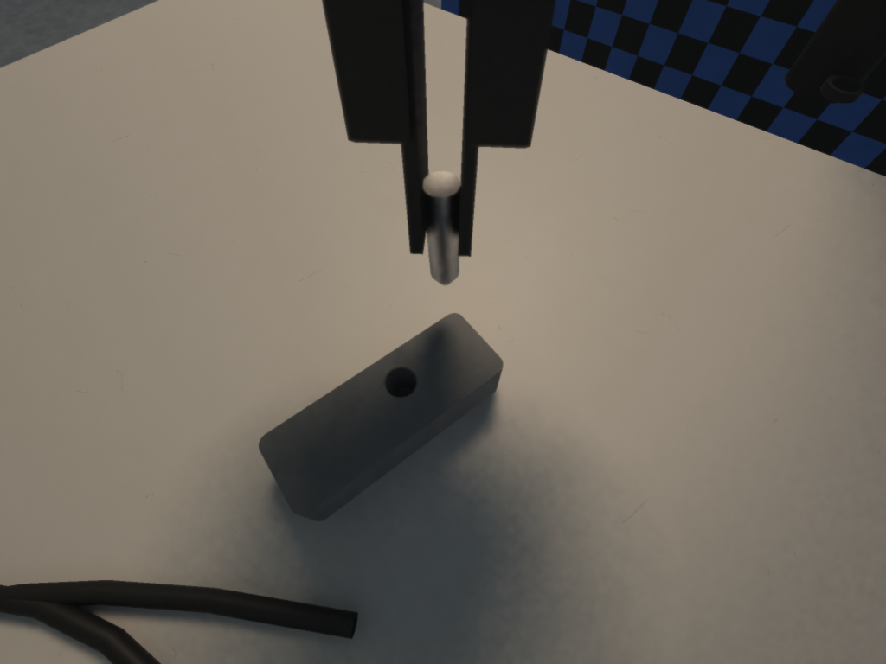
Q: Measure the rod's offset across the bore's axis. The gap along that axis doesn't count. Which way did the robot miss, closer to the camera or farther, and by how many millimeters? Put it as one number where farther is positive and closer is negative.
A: +30.1 mm

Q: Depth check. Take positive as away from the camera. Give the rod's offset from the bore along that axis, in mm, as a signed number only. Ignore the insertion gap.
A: +30.1

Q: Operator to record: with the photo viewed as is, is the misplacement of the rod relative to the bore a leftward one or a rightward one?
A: Rightward

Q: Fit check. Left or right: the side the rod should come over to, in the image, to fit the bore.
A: Left

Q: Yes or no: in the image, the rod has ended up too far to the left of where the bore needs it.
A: No
